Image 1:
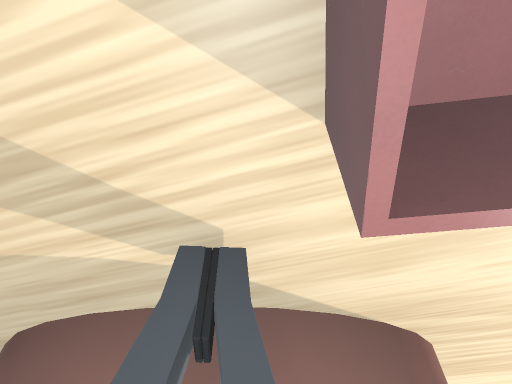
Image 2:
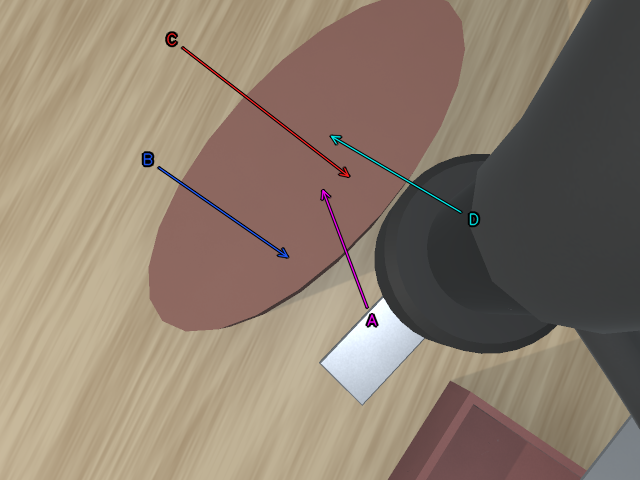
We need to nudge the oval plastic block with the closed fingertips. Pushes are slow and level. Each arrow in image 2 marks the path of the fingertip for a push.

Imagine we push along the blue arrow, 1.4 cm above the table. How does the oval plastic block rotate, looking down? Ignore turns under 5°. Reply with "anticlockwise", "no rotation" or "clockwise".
anticlockwise
